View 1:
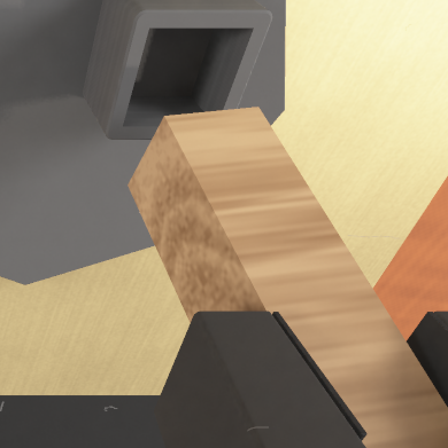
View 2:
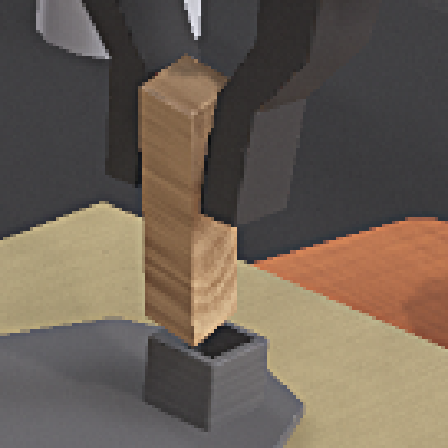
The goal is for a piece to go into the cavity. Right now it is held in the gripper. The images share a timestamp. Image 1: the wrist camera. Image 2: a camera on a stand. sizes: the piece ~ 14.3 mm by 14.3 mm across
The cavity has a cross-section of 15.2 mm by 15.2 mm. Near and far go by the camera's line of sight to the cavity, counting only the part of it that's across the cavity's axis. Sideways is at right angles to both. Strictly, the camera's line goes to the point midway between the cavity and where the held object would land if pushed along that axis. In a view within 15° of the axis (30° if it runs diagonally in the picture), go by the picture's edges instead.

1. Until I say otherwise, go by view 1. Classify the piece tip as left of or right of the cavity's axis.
Left

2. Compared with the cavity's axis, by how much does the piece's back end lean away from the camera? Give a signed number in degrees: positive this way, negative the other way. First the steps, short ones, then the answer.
Tip at (187, 144)
20 mm back along its center line: (243, 249)
If it were straight, that would be at (241, 216)
The difference has a component of 35.6 px away from the camera
At about 5.53 px/mm, that's 35.6 / 5.53 = 6.4 mm
Its back end leans asin(6.4 / 20) = 19° that way, so its tip points towards the camera
Final answer: +19

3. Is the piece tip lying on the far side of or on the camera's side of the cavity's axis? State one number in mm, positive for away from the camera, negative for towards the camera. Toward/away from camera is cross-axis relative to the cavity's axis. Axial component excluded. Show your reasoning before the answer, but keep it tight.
View 1: tip at (187, 144), cavity at (184, 80)
View 2: tip at (191, 315), cavity at (208, 337)
Let g be the gap along the axis, d the offset away from view 1's camera, and s the offset to the right in view 1
s ≈ -5.1 mm
In view 1 it looks 7.8 mm out along the axis: 0.53 g + 0.85 d + 0.03 s = 7.8
In view 2 it looks 4.3 mm out along the axis: 0.9 g - 0.44 d + 0.07 s = 4.3
Solving: g = 7.5 mm, d = 4.7 mm
Final answer: +4.7
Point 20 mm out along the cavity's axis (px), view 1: (237, 140)
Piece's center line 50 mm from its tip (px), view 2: (189, 147)
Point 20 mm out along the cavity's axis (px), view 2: (216, 255)
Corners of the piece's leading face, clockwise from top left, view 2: (149, 318), (189, 286), (232, 313), (193, 345)
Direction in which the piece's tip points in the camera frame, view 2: [-0.04, 0.79, 0.61]
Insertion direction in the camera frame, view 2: [-0.11, 0.95, 0.30]
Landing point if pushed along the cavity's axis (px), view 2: (188, 346)
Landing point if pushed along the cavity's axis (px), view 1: (171, 122)
